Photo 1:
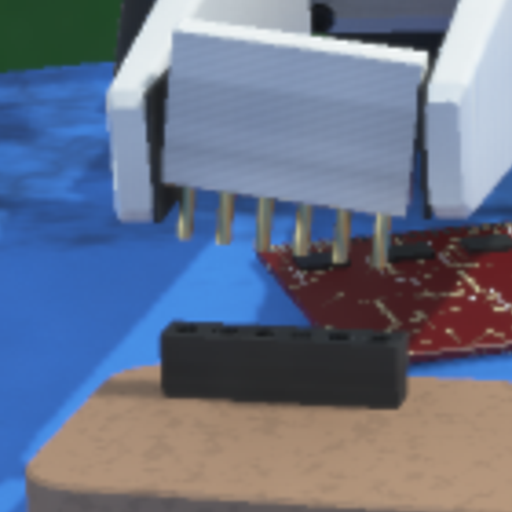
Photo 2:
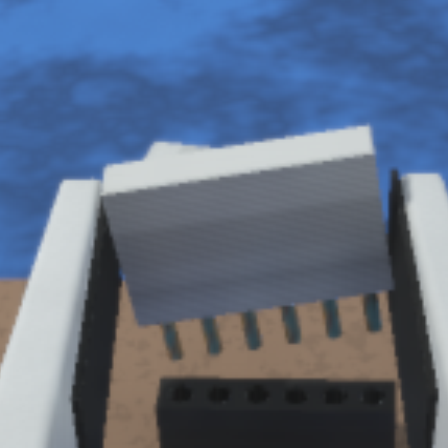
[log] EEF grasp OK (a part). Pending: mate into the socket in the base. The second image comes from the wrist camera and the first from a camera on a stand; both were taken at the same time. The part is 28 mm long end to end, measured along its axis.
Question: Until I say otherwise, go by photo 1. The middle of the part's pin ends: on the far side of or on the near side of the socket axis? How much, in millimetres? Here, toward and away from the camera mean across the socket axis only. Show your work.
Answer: Photo 1: lower end at (281, 251), socket at (282, 333)
Photo 2: lower end at (274, 342), socket at (276, 394)
Let g be the gap along the axis, d the offset away from photo 1's camera, and s the offset to the right in photo 1
s ≈ 0.2 mm
In photo 1 it looks 10.5 mm out along the axis: 0.95 g + 0.31 d = 10.5
In photo 2 it looks 6.6 mm out along the axis: 0.74 g - 0.66 d - 0.12 s = 6.6
Solving: g = 10.5 mm, d = 1.7 mm
=> 1.7 mm to the far side
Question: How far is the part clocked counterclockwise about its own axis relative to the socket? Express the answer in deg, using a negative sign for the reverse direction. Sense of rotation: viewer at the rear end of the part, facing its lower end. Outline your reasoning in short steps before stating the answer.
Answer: Across its lower end, its midline runs from (179, 236) to (383, 266)
Matched to the socket, that would run from (181, 234) to (382, 268)
So it's rolled about 5° counterclockwise
=> 5
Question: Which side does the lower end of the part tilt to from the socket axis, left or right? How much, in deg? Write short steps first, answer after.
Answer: Lower end at (281, 251)
20 mm back along its center line: (295, 99)
If it were straight, that would be at (275, 98)
The difference has a component of 20.2 px right
At about 7.96 px/mm, that's 20.2 / 7.96 = 2.5 mm
Its rear end leans asin(2.5 / 20) = 7° that way, so its lower end points left
=> 7 deg left
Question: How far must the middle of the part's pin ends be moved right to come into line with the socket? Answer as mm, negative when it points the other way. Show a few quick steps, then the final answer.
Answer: Lower end at (281, 251), socket at (282, 333)
Gap along the axis ≈ 10.5 mm
Pushed straight in, it lands at (284, 329)
Its miss has a component of 1.9 px right
Scale that way ≈ 7.71 px/mm
Offset = 1.9 / 7.71 = 0.2 mm
=> -0.2
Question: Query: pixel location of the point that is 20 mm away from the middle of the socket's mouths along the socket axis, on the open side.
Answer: (276, 182)
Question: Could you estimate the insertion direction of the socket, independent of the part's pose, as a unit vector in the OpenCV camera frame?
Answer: [0.02, 0.91, 0.41]
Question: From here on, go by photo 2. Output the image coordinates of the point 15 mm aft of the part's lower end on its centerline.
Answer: (254, 246)
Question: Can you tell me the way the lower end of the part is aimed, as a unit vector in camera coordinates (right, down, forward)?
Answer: [0.19, 0.82, 0.54]
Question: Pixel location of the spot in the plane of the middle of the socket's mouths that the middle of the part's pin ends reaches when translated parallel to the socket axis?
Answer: (277, 403)
